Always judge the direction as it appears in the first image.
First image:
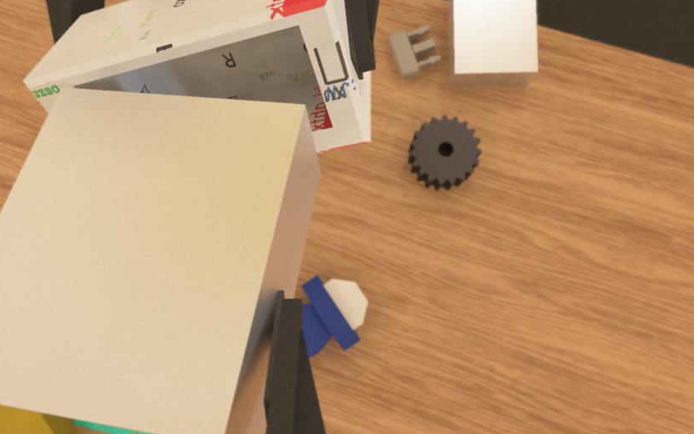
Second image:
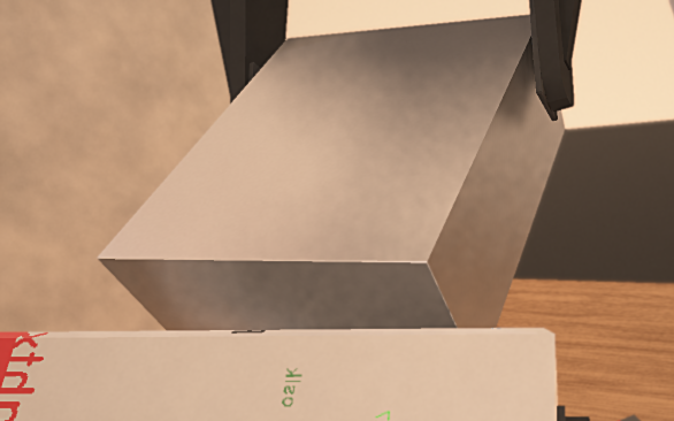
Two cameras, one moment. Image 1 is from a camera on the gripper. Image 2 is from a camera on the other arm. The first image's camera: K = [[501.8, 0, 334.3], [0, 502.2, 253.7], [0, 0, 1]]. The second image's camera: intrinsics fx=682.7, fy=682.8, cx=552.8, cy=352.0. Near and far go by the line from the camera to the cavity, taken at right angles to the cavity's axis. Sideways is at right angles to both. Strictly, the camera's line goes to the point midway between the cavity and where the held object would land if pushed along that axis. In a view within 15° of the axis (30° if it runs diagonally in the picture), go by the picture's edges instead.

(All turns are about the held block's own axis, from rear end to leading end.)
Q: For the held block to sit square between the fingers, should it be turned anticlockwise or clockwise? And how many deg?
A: 7° clockwise
